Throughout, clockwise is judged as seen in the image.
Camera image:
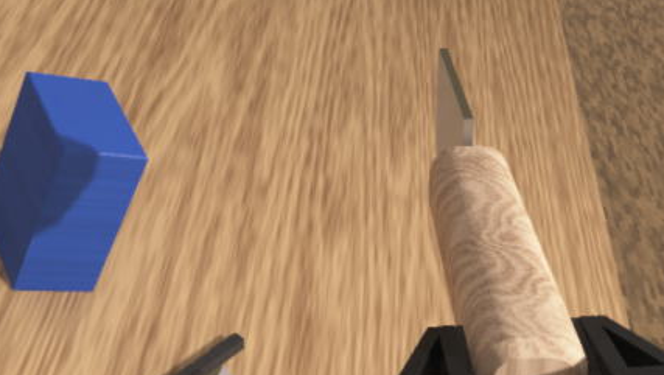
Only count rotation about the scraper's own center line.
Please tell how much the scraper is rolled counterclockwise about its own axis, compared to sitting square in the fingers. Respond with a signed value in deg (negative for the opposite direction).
-3
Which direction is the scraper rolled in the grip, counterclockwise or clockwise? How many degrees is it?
3 degrees clockwise
